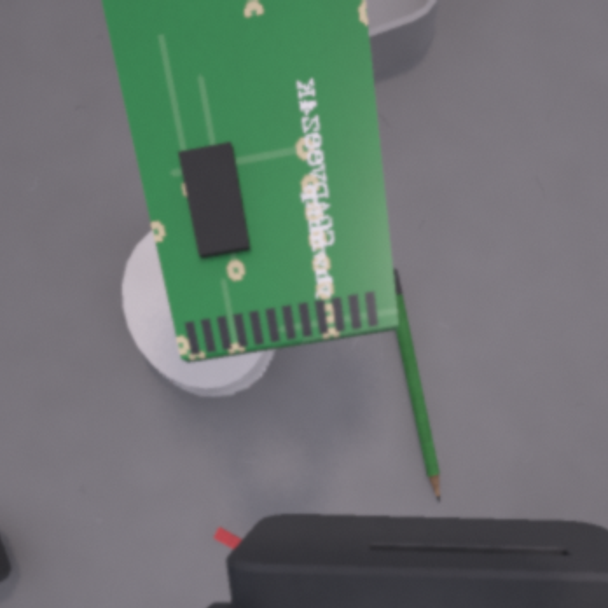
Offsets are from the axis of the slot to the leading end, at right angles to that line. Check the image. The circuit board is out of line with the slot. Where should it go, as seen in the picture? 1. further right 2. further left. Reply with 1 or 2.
1

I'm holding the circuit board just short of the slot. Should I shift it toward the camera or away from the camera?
I should shift it toward the camera.

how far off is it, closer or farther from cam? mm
farther, 1 mm

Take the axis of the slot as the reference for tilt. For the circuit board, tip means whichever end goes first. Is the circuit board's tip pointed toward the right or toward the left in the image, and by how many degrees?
Toward the right, 9°

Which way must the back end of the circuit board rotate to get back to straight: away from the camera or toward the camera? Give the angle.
Toward the camera, 11°

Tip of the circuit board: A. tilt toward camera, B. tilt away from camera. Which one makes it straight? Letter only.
B

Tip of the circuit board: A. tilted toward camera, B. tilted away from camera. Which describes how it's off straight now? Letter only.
A
